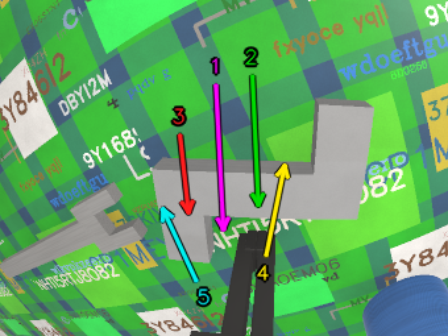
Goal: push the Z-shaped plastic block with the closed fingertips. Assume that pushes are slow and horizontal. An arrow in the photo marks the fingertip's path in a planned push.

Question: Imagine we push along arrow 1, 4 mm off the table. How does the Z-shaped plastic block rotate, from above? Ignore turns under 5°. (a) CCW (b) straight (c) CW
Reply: a
